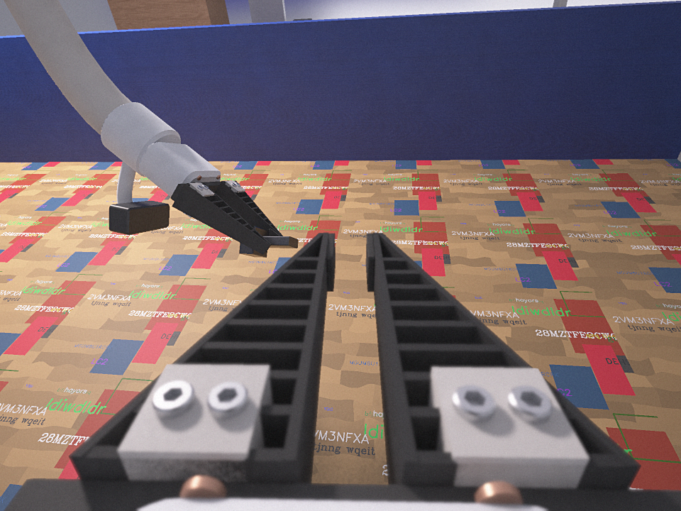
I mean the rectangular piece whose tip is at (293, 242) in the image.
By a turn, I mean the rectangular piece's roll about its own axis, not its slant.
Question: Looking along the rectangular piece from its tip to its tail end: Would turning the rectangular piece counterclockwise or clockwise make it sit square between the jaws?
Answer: counterclockwise
